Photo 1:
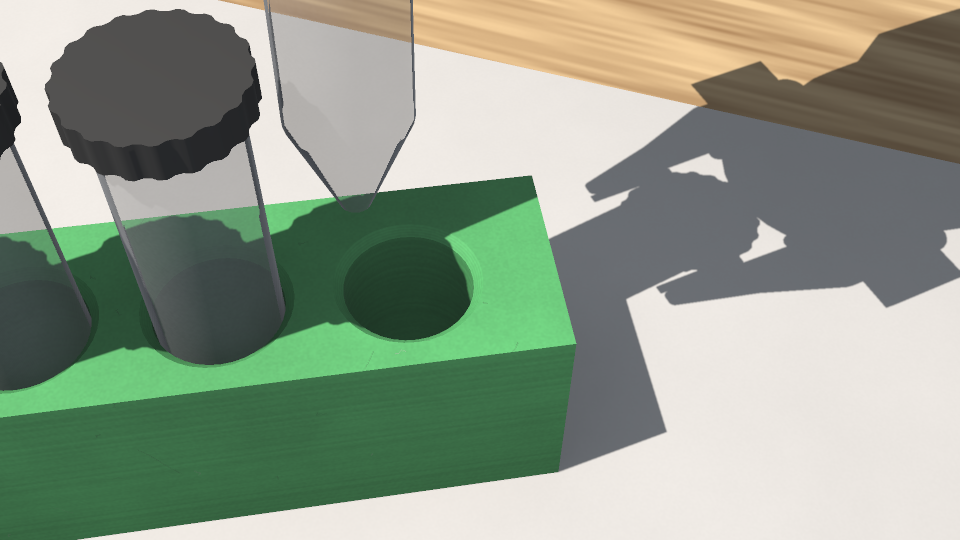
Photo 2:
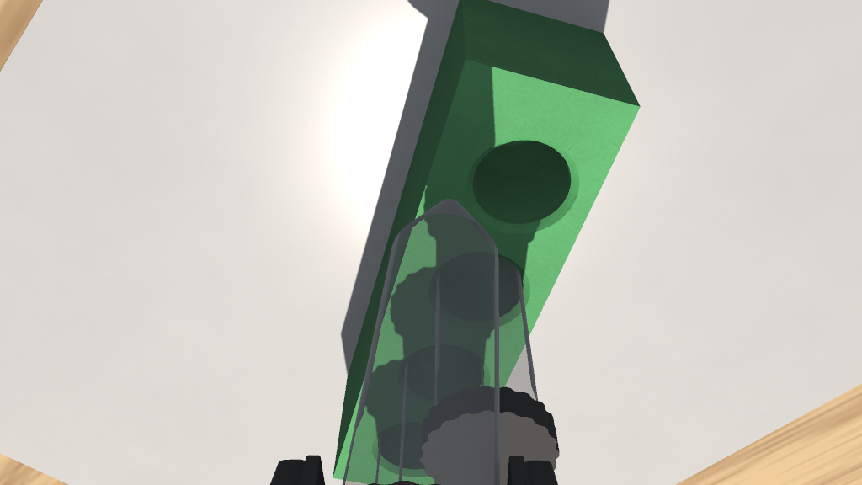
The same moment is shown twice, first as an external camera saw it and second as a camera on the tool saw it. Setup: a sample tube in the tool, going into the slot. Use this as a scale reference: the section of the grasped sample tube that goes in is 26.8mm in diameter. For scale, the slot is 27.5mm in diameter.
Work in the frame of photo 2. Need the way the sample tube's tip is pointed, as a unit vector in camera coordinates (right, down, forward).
[0.07, -0.55, 0.83]

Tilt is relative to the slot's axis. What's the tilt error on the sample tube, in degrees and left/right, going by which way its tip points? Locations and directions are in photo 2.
3° right

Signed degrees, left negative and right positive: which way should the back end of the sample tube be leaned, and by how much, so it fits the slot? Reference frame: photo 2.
+3°

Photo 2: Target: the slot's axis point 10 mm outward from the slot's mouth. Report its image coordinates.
[525, 207]

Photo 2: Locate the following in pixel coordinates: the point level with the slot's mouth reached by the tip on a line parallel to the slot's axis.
[449, 197]

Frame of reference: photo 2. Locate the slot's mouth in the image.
[522, 187]

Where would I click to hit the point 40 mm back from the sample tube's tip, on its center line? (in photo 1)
[342, 47]

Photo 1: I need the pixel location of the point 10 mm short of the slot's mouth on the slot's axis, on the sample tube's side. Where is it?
[406, 250]

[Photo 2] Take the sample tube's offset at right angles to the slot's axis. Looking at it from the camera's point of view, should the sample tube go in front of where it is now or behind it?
front

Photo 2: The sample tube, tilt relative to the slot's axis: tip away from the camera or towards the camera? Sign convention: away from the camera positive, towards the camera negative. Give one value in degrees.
+3

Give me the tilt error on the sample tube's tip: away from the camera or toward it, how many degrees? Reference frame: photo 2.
Away from the camera, 3°

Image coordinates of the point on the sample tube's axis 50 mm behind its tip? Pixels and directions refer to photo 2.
[437, 327]

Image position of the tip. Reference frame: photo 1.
[355, 201]

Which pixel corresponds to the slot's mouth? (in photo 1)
[408, 280]

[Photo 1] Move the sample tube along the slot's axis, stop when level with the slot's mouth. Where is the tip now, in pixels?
[357, 219]

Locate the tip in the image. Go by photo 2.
[449, 209]

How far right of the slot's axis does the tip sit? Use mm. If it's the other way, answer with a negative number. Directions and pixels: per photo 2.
-20.5

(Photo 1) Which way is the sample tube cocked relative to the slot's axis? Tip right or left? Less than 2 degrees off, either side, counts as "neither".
neither

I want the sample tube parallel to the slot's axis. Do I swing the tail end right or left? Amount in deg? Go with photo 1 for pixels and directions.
Left, 1 degree

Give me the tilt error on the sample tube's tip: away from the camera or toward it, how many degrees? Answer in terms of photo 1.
Toward the camera, 4°

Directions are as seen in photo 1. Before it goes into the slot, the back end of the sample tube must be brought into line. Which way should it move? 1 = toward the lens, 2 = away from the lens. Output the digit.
1
